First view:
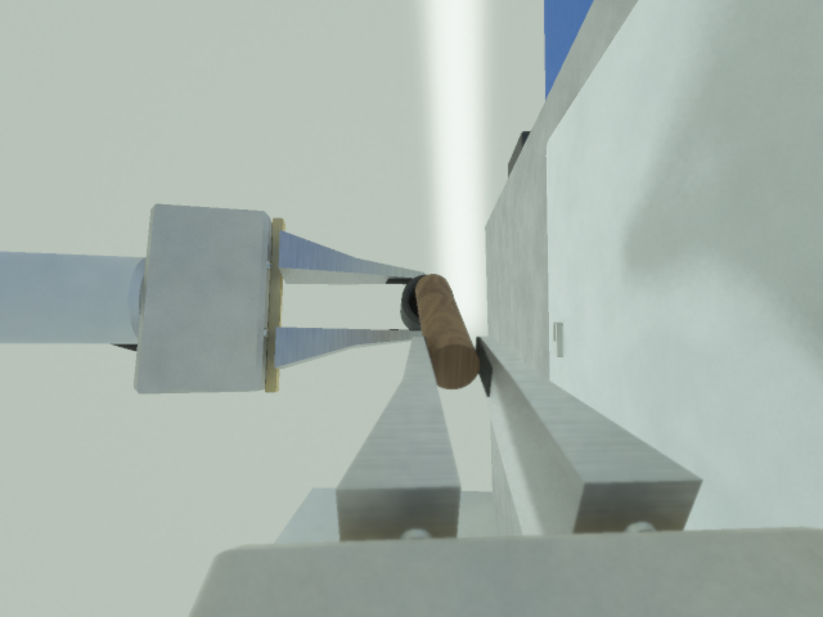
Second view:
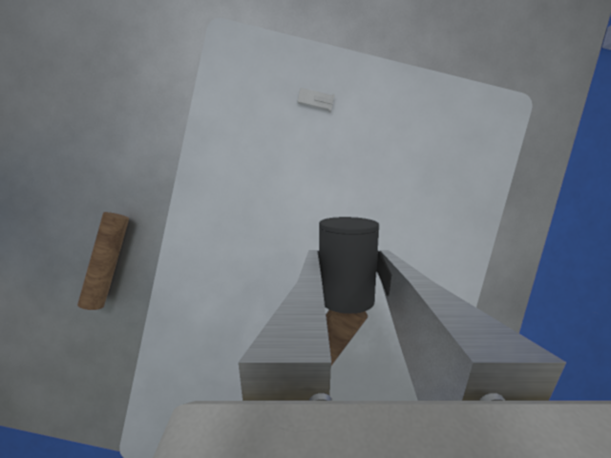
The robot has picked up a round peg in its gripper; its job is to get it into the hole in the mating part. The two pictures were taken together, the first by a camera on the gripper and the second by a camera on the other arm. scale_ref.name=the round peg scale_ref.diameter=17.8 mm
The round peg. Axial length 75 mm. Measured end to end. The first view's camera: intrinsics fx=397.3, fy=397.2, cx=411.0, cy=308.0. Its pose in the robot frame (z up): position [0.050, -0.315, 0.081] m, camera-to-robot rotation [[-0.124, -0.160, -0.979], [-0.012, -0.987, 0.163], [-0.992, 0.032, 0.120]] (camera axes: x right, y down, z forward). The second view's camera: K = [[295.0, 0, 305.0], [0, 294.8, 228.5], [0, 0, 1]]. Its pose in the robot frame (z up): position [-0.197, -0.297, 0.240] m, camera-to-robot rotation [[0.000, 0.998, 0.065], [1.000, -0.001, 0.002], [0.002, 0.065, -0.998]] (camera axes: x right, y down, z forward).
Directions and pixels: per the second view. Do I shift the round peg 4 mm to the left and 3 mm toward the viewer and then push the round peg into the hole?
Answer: Not yet. Tilt the round peg's back end 31.7° to the right and 6.0° away from the viewer, pivoting on its tip. Then make that move, and push it straight in.
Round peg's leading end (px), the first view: (432, 290)
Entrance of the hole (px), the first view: (428, 300)
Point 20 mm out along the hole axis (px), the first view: (431, 292)
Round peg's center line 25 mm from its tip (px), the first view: (438, 309)
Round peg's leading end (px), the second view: (353, 306)
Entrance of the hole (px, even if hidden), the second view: (346, 299)
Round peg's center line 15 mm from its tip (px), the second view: (336, 328)
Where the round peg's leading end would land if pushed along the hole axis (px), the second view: (353, 297)
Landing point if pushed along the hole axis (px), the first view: (431, 292)

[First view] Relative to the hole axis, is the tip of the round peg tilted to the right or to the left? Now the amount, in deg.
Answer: 0.3° left
